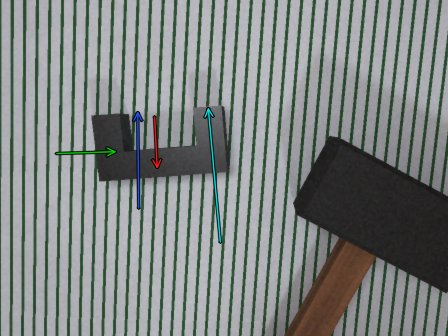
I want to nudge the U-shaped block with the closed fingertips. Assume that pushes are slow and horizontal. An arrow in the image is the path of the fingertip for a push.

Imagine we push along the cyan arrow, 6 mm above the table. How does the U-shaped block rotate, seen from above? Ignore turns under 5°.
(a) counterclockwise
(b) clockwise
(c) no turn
a
